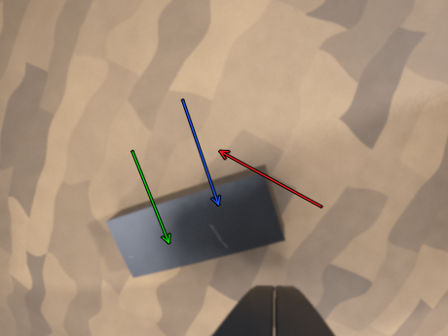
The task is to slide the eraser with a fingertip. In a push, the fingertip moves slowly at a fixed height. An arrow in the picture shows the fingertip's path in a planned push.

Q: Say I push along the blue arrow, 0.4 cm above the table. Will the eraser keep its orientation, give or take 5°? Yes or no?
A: No
